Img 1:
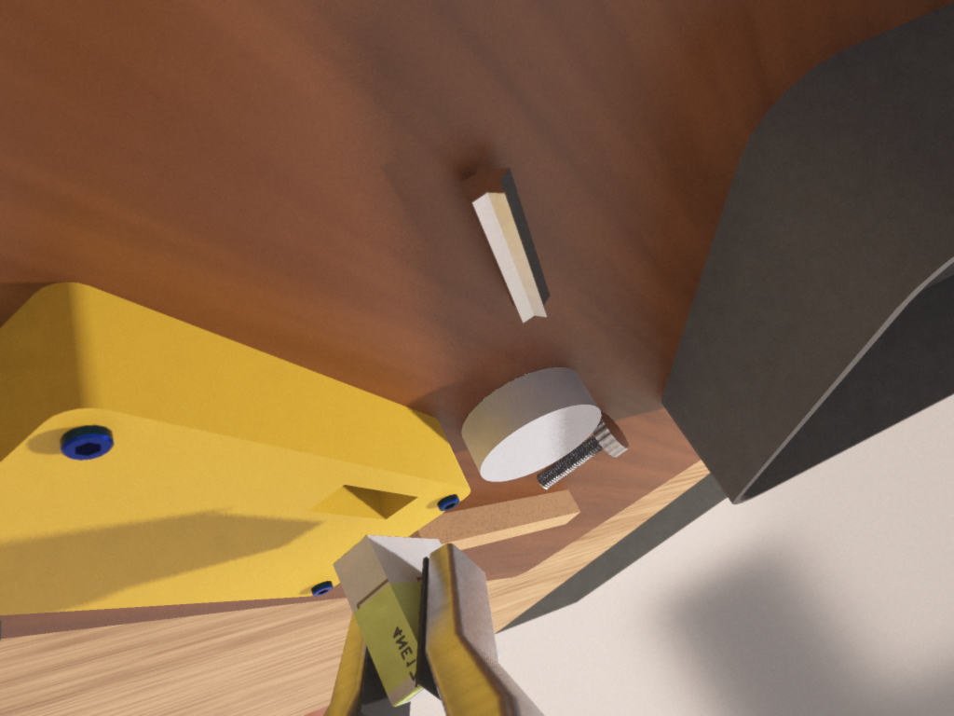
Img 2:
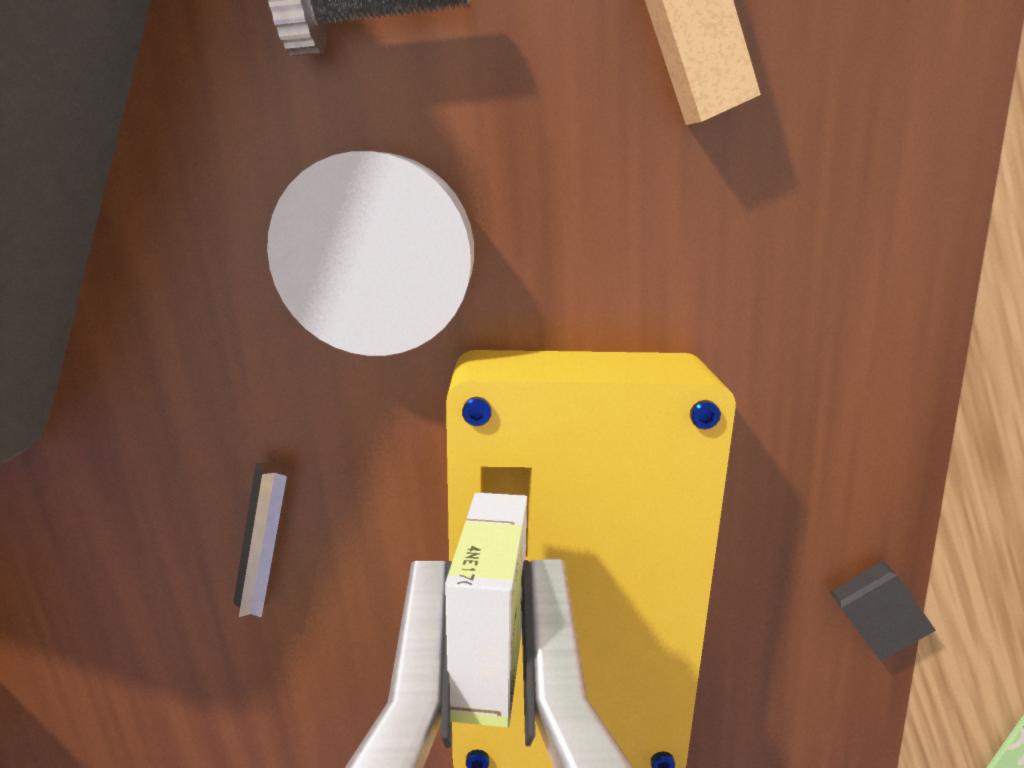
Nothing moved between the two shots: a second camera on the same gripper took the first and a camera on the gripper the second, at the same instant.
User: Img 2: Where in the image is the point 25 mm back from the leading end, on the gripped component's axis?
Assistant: (479, 655)
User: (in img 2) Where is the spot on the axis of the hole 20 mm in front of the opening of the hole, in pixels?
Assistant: (504, 589)
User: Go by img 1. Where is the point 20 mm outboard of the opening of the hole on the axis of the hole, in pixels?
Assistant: (401, 598)
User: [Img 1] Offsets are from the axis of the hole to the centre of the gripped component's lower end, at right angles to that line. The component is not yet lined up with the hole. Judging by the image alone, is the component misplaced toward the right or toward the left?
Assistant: Toward the right
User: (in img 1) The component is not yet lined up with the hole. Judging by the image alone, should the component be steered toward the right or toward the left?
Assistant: Toward the left
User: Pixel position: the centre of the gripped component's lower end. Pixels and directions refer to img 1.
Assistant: (389, 550)
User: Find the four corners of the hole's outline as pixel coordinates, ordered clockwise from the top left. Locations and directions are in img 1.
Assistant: (307, 511), (344, 484), (418, 497), (385, 519)
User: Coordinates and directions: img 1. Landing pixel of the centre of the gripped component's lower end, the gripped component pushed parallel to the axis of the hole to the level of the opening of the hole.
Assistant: (371, 502)
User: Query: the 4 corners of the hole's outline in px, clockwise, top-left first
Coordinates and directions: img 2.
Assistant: (480, 466), (531, 467), (528, 579), (480, 578)
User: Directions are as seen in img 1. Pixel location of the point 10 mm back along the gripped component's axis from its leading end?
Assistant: (411, 596)
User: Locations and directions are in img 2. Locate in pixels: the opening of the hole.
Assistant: (505, 524)
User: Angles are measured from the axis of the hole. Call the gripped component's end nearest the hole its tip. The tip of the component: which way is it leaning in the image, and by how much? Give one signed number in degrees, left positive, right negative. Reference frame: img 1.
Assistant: 5°
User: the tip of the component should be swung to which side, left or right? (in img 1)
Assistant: right
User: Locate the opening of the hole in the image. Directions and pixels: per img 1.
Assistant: (367, 503)
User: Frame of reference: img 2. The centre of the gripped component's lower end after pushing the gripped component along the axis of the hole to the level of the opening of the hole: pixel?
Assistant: (501, 522)
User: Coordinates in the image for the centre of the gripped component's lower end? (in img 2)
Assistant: (500, 553)
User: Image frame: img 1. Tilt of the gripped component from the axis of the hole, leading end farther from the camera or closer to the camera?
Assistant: farther
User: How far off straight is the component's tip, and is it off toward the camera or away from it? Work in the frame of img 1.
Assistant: 3°, away from the camera
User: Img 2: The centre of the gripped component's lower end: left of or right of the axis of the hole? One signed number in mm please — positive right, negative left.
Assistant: -0.7
